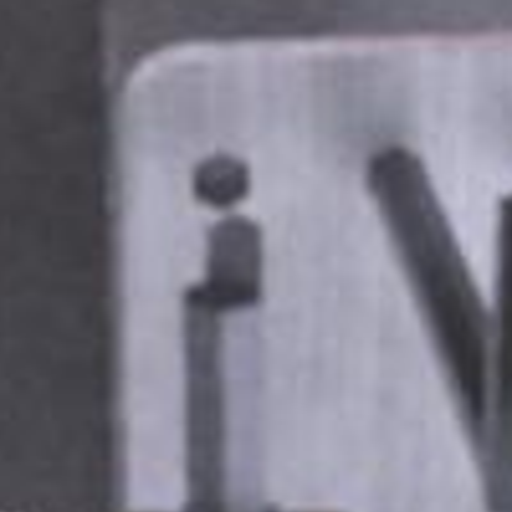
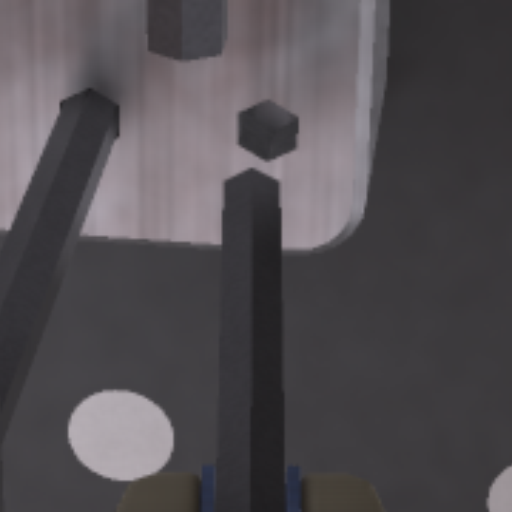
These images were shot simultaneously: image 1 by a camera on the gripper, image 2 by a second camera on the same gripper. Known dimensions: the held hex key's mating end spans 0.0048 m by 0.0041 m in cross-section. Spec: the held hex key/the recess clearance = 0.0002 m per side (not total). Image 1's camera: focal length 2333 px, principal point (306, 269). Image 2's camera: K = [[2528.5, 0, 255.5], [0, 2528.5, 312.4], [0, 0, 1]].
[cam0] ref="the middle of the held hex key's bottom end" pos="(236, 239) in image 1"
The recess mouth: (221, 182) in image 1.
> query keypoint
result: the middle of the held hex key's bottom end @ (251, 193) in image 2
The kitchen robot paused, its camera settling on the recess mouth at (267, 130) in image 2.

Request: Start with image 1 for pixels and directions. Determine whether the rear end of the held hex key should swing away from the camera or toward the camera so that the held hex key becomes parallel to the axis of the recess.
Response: away
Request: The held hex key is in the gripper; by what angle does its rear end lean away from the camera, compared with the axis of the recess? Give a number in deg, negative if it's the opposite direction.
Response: -4.3
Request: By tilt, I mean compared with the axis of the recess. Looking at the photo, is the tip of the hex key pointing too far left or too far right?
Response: It's pointing too far right.
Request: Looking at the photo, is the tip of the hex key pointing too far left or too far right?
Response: It's pointing too far right.
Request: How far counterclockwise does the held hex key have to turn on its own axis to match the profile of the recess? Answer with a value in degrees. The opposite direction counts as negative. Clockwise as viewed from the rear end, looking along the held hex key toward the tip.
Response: -0.6
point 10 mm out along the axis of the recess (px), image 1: (235, 236)
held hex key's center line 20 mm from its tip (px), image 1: (233, 354)
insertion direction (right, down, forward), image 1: [-0.13, -0.43, 0.89]
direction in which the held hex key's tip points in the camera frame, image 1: [-0.02, -0.39, 0.92]
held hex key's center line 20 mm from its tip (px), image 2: (251, 345)
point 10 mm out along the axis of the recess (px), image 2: (252, 189)
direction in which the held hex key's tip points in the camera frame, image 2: [0.00, -0.54, 0.84]
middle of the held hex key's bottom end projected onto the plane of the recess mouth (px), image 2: (267, 130)
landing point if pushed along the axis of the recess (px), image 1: (221, 182)
